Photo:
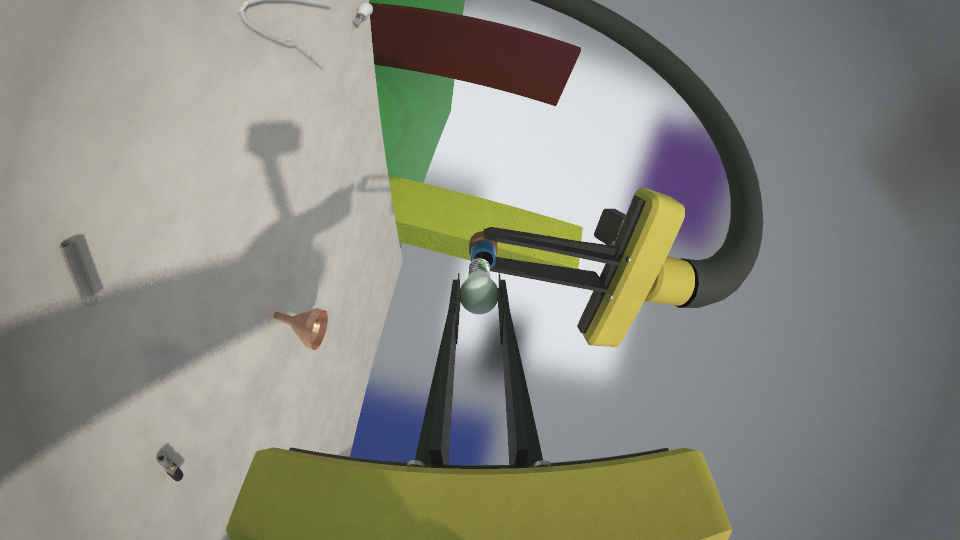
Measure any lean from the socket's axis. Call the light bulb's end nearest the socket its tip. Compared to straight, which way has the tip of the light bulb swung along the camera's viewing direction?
Toward the camera
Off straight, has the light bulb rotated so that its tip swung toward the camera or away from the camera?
Toward the camera
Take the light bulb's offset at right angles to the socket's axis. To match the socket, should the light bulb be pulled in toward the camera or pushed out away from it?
Pushed out
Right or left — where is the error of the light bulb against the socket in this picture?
Left
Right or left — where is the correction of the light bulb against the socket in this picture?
Right
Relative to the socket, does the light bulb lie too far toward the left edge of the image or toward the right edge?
It lies too far toward the left edge.
